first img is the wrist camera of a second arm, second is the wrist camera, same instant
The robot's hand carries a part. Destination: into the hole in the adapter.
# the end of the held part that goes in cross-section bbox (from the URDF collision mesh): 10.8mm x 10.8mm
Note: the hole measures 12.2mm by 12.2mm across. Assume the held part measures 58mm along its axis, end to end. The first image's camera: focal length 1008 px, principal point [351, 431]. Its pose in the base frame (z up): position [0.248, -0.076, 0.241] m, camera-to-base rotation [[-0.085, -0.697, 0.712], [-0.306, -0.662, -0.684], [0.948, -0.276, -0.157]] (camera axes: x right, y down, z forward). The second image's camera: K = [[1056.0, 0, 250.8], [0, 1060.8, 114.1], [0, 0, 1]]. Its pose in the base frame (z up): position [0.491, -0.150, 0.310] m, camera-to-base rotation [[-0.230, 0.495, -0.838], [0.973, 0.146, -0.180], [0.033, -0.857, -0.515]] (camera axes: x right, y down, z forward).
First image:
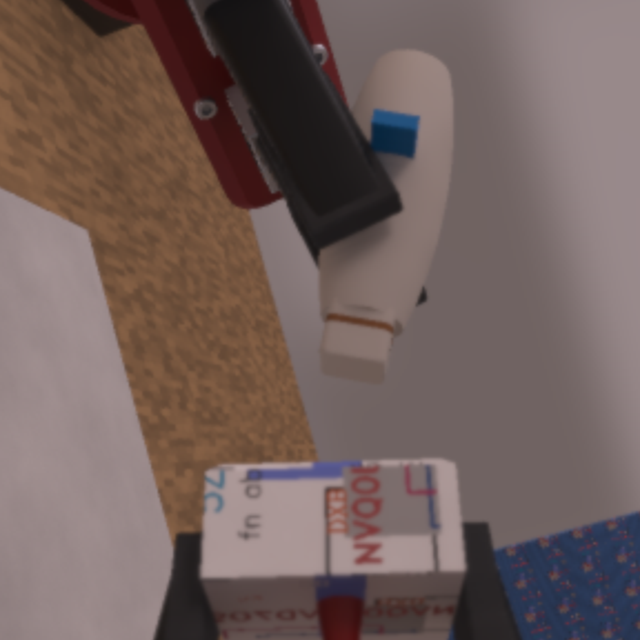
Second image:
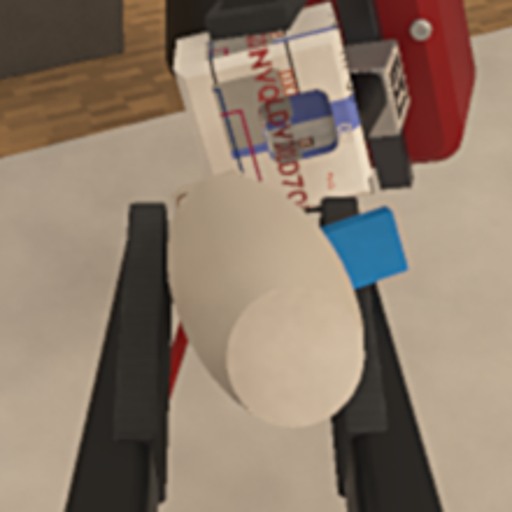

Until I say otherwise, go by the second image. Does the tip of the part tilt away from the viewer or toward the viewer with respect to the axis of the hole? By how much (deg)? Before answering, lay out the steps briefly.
If it were straight, the part would be seen about 29° from end-on
It's seen about 15° from end-on
Its tail end leans 29 - 15 = 14° toward the viewer, so its tip points away from the viewer
Answer: away, 14°
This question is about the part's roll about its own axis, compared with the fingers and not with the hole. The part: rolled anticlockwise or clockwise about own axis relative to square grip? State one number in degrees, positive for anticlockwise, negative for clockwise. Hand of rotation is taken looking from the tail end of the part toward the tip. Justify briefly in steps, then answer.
Across its tip, its midline runs from [183, 223] to [250, 200]
Square in the fingers, that would run from [181, 214] to [251, 209]
So it's rolled about 15° anticlockwise
Answer: +15
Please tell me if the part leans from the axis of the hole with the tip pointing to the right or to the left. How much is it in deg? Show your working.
Tip at [216, 212]
50 mm back along its center line: [280, 329]
If it were straight, that would be at [212, 449]
The difference has a component of 76.8 px to the right
At about 9.93 px/mm, that's 76.8 / 9.93 = 7.7 mm
Its tail end leans asin(7.7 / 50) = 9° that way, so its tip points to the left
Answer: left, 9°
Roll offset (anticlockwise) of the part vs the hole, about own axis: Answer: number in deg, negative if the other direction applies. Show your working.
Across its tip, its midline runs from [183, 223] to [250, 200]
Matched to the hole, that would run from [183, 222] to [250, 201]
So it's rolled about 1° anticlockwise
Answer: +1
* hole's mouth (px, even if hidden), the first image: [337, 491]
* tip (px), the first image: [352, 368]
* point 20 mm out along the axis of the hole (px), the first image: [334, 368]
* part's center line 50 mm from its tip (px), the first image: [405, 109]
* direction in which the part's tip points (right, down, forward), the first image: [-0.19, 0.93, -0.31]
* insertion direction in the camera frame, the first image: [0.03, 0.87, -0.50]
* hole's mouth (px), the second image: [299, 127]
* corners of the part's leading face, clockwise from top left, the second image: [172, 190], [240, 167], [260, 233], [193, 255]
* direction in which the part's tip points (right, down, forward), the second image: [-0.16, -0.14, 0.98]
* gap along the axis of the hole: 28.7 mm
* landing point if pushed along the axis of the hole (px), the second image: [218, 130]
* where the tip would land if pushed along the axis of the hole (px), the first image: [358, 531]
